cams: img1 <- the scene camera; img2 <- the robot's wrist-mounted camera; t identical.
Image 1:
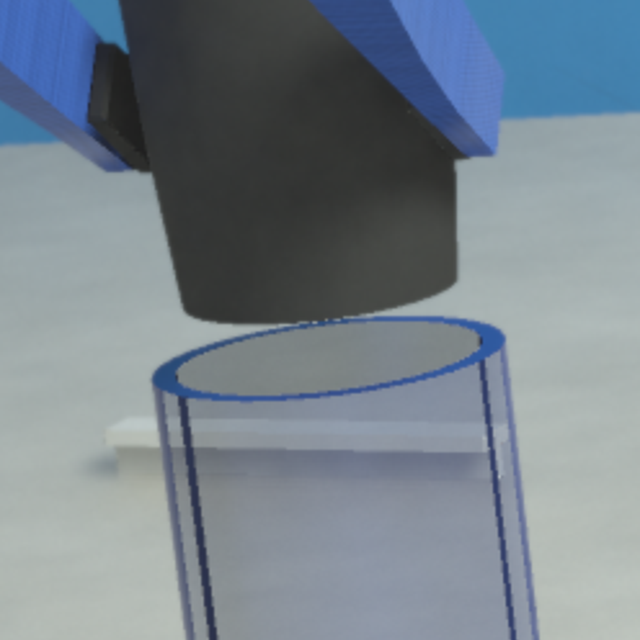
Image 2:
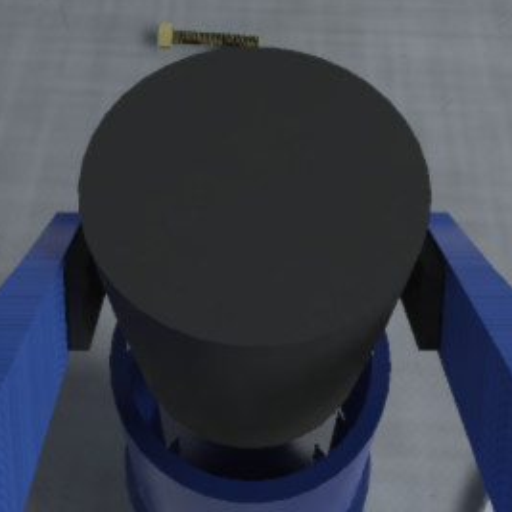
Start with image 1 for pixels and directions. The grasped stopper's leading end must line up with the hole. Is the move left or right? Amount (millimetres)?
0.1 mm right

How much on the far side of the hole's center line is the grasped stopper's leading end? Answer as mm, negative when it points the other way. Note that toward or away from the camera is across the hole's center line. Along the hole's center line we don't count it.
-0.1

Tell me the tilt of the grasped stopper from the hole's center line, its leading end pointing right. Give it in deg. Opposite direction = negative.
0

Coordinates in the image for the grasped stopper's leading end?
[320, 292]

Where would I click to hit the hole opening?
[329, 357]

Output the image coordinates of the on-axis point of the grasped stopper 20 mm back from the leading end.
[299, 115]

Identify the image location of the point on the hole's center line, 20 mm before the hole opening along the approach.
[308, 181]

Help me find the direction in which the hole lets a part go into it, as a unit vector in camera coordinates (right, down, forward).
[0.08, 0.97, 0.23]

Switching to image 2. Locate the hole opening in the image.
[250, 350]

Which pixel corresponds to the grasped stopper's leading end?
[250, 328]

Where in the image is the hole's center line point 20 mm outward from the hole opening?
[251, 283]

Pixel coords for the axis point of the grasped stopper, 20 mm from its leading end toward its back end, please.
[252, 254]

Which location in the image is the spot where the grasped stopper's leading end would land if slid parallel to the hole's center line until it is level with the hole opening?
[249, 351]

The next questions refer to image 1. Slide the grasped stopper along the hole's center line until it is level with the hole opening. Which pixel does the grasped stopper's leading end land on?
[328, 357]
